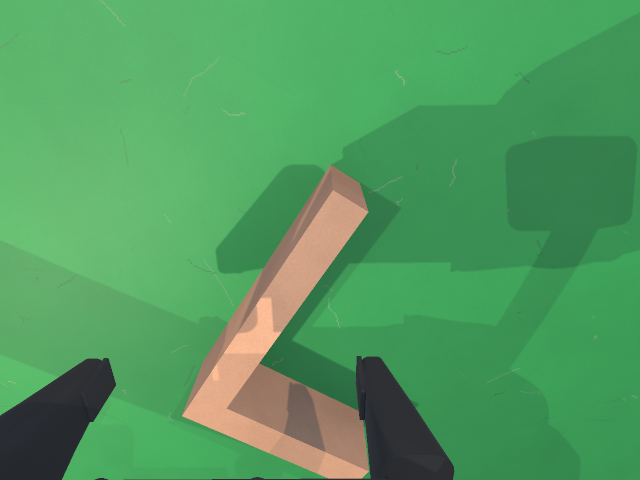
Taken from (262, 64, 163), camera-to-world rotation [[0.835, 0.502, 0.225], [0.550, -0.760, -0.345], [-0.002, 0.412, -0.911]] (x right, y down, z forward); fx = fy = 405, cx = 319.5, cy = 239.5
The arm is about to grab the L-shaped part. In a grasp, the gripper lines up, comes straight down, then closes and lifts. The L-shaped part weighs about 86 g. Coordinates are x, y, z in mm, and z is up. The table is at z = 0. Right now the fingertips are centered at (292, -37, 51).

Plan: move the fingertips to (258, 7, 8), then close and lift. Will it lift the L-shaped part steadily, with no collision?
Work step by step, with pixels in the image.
Open fingertips: (122, 185) and (340, 183)
Their height above the table: 8 mm
Way in: a finger hits the L-shaped part at (344, 221).
Answer: No

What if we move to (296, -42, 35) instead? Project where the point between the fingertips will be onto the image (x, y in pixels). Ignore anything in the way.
(243, 353)
